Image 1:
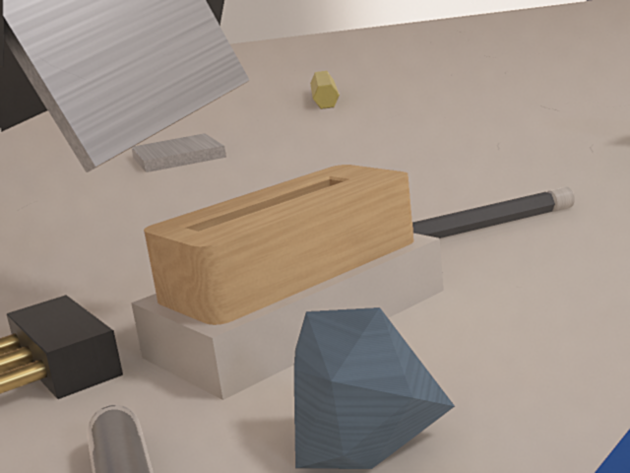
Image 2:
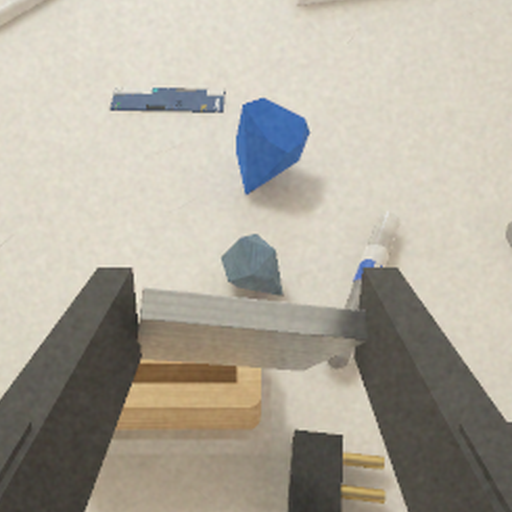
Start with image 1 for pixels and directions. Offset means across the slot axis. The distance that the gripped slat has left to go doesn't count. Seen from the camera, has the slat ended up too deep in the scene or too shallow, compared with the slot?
Too shallow
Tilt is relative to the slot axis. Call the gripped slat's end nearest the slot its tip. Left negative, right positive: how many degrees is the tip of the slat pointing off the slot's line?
21°
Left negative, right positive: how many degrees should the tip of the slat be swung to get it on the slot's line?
-21°
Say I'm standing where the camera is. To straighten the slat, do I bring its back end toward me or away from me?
Toward
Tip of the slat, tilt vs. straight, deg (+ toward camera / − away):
8°
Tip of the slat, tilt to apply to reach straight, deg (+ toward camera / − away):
-8°
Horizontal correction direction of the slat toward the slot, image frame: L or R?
R
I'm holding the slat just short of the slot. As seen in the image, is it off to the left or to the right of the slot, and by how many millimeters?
To the left, 22 mm
